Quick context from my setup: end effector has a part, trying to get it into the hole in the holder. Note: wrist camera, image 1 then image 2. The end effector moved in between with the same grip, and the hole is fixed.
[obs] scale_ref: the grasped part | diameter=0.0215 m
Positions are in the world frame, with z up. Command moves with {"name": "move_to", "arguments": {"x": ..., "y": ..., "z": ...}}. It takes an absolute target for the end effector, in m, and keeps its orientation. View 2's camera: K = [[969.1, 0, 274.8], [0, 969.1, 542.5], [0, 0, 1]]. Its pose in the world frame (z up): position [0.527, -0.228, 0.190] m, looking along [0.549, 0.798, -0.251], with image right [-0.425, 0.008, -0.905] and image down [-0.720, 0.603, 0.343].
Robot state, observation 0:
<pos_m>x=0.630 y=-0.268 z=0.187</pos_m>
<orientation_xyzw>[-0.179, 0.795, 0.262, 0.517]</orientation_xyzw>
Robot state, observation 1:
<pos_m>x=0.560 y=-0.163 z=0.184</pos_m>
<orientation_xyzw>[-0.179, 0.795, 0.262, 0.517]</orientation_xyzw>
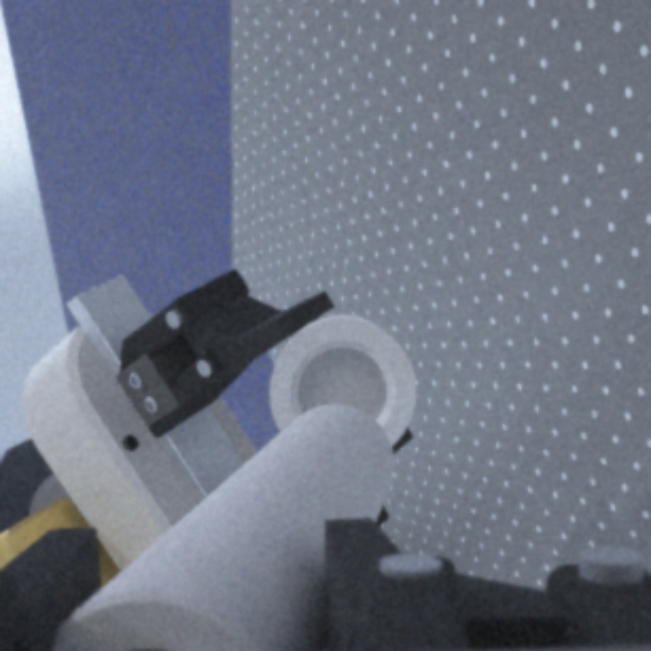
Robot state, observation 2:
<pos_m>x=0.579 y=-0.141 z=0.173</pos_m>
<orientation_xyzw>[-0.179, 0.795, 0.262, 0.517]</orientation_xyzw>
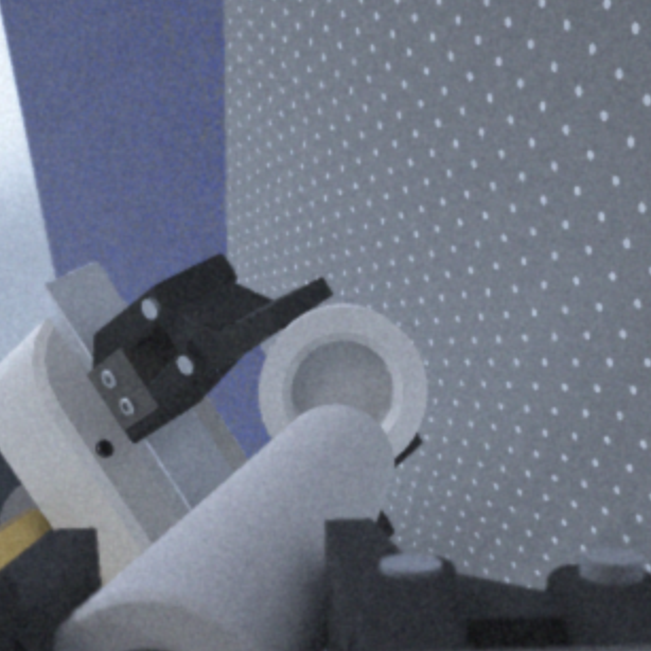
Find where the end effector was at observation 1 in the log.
x=0.560 y=-0.163 z=0.184
